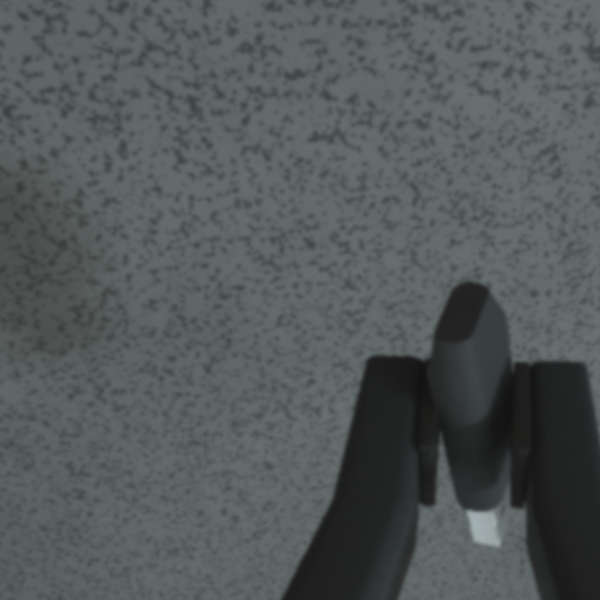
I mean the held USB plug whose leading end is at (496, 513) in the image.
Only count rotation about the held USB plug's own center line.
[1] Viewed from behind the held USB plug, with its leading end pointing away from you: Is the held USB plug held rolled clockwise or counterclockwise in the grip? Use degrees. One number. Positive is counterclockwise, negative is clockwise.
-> -15
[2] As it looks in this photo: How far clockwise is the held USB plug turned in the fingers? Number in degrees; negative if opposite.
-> 15
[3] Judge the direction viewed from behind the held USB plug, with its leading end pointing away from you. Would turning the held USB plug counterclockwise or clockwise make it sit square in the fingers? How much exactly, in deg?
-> Counterclockwise, 15°
